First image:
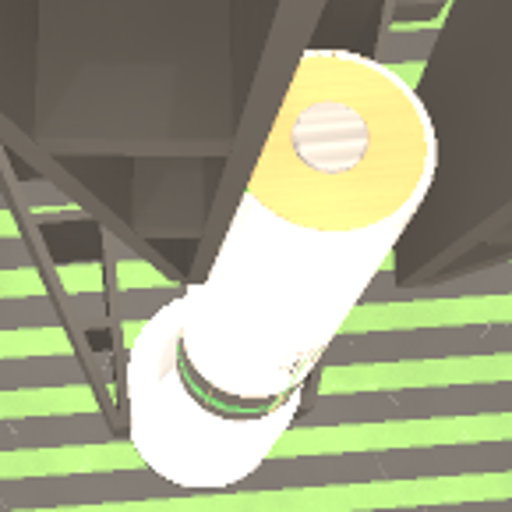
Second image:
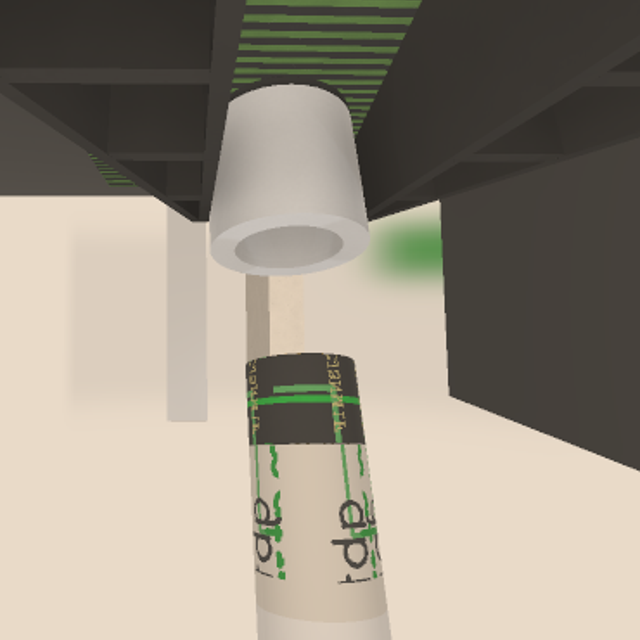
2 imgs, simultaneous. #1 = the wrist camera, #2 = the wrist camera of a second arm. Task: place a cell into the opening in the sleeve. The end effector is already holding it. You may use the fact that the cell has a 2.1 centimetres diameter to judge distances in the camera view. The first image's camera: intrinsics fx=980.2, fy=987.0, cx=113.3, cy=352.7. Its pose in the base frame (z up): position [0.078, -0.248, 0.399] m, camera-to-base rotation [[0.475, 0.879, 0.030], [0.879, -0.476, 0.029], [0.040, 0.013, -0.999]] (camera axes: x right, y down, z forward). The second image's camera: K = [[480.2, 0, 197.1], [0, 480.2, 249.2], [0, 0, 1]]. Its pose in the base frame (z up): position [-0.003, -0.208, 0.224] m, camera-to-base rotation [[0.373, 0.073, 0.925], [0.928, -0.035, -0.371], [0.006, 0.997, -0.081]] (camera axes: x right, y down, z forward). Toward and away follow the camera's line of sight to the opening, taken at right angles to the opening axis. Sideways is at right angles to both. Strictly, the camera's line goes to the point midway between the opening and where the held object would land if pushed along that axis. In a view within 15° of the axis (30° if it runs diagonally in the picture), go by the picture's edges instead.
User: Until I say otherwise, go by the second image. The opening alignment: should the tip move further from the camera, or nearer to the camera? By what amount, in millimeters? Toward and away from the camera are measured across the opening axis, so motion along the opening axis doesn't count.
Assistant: Nearer, 4.5 mm
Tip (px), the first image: (239, 359)
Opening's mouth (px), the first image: (215, 374)
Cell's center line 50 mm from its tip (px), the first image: (292, 229)
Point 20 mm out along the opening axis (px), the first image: (227, 339)
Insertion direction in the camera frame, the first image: [0.00, 0.31, 0.95]
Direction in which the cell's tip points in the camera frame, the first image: [0.00, 0.31, 0.95]
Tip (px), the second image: (298, 362)
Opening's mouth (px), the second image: (288, 249)
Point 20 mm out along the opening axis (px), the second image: (296, 345)
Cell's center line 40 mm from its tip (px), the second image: (320, 609)
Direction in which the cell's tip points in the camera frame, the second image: [-0.01, -0.92, 0.40]
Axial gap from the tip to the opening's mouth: 22.4 mm
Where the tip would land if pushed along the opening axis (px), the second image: (289, 257)
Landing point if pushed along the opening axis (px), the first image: (224, 395)
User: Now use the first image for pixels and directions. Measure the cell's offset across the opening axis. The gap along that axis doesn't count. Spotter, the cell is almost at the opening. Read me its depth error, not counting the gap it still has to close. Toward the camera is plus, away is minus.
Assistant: +3.3 mm
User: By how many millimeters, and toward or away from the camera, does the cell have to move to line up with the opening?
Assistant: 3.3 mm away from the camera.
